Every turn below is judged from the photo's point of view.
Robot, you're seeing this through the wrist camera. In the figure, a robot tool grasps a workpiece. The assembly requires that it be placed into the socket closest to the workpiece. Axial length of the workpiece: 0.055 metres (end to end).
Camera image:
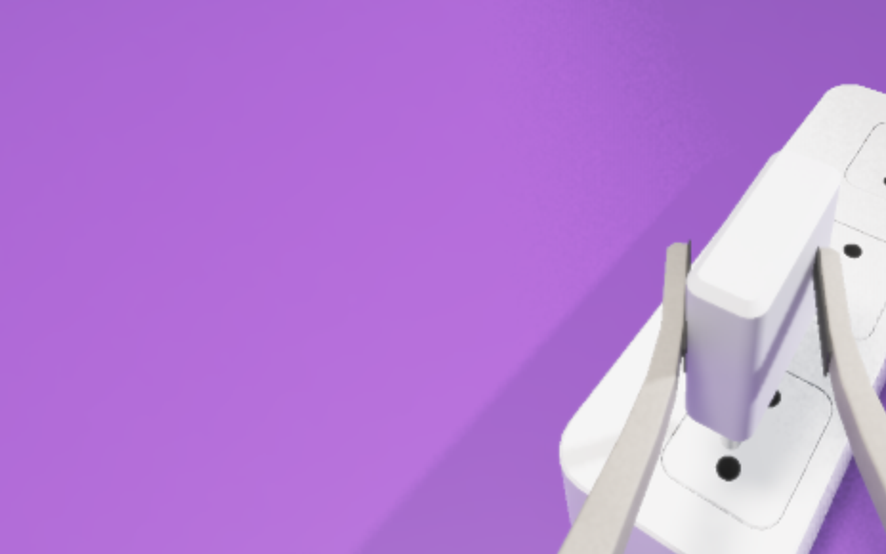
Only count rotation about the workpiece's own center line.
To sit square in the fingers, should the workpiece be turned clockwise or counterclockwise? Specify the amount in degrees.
27° counterclockwise
